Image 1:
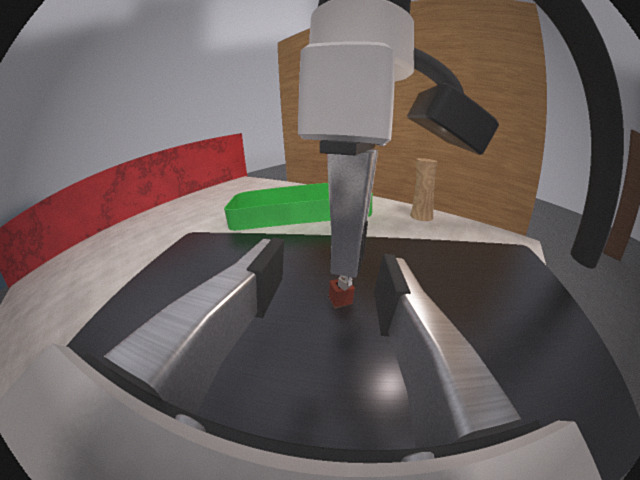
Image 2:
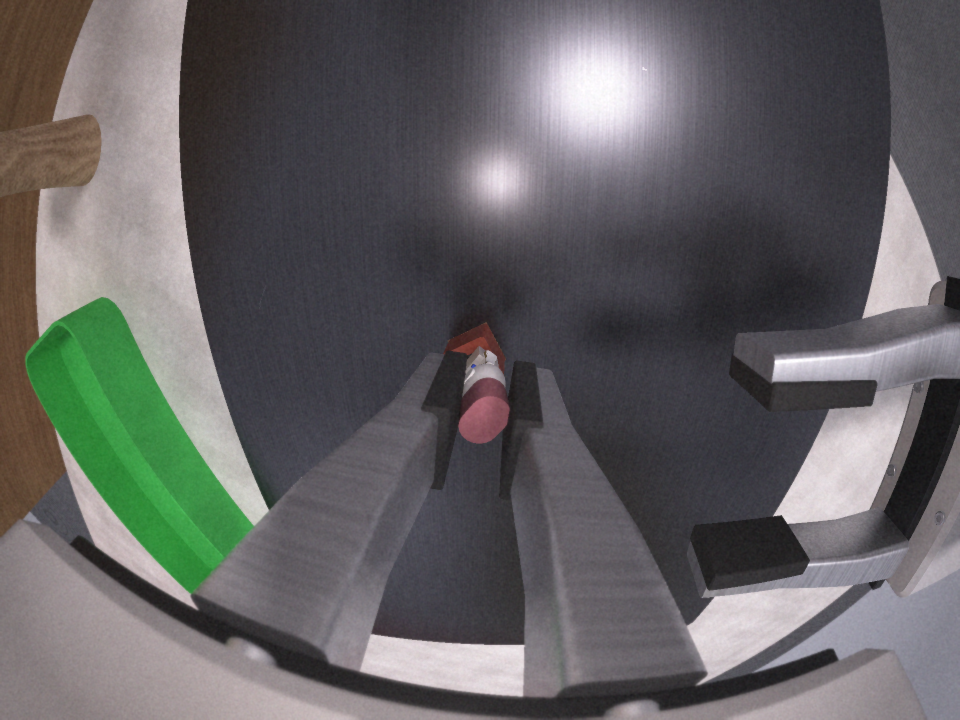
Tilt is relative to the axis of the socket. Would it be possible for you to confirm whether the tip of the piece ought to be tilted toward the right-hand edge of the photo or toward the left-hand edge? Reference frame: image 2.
It ought to be tilted toward the right-hand edge.

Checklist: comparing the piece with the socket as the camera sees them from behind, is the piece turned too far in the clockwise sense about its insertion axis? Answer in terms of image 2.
No

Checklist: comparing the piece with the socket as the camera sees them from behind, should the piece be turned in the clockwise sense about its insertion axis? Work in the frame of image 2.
Yes

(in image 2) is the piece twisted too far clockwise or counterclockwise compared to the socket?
counterclockwise

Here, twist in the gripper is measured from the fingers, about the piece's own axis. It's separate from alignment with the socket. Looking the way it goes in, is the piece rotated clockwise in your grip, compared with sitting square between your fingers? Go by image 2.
Yes

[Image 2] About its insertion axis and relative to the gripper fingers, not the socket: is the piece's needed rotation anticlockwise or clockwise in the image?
anticlockwise

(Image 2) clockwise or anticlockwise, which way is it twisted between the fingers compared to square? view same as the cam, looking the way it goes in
clockwise

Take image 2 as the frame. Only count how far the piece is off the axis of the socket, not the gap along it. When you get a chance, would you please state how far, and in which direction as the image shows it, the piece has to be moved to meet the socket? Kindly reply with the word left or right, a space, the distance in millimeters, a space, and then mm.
left 2.3 mm

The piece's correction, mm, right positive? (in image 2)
-2.3 mm

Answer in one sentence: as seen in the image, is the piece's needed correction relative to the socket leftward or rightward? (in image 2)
Its needed correction is leftward.

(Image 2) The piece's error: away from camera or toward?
Toward the camera.

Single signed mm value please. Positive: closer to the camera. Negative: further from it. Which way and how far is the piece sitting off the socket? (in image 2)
3.1
